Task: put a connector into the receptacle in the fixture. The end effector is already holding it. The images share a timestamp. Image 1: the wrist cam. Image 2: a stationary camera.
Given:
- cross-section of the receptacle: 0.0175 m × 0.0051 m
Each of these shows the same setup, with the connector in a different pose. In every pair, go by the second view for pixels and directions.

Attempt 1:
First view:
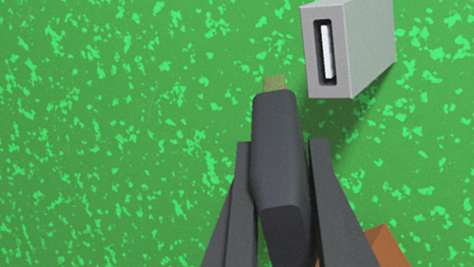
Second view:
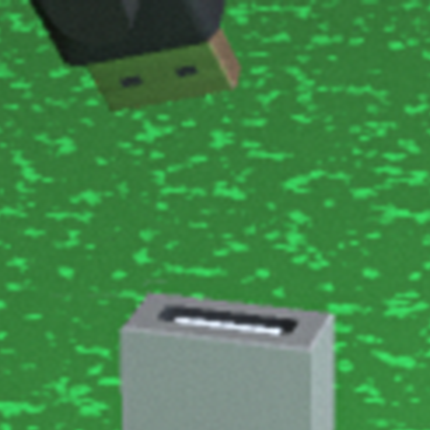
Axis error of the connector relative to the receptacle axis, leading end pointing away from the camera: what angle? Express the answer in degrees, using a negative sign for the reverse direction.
18

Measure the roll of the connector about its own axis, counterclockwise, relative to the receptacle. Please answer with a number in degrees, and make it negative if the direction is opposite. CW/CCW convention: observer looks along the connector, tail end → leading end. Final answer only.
1
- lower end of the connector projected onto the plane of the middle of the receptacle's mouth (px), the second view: [178, 313]

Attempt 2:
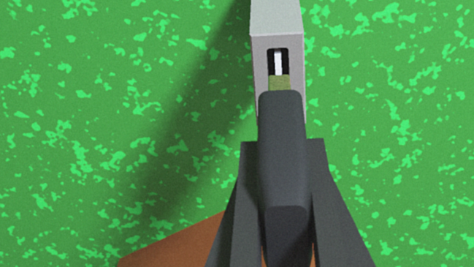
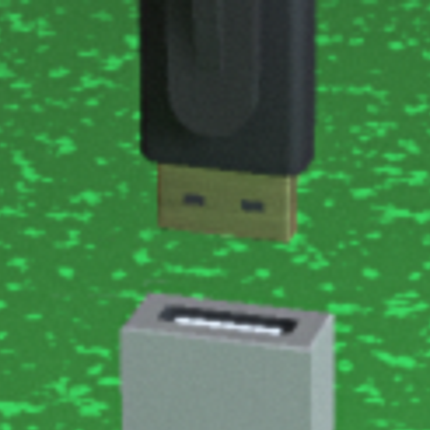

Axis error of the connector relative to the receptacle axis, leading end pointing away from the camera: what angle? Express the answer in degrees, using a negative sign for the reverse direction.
0

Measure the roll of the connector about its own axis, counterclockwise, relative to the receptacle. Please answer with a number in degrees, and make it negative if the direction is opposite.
0
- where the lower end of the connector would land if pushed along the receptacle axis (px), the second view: [228, 319]

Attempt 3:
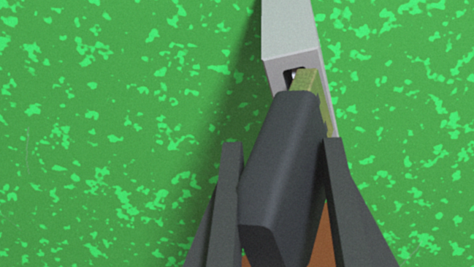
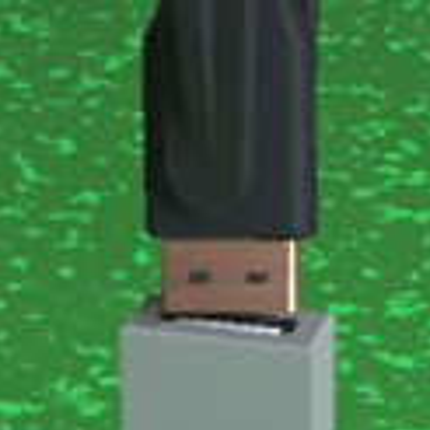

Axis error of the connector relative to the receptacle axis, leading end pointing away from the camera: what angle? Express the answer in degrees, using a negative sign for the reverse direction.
-19

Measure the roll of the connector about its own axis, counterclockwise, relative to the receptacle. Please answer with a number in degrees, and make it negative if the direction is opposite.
0
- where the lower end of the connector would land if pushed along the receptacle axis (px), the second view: [233, 330]
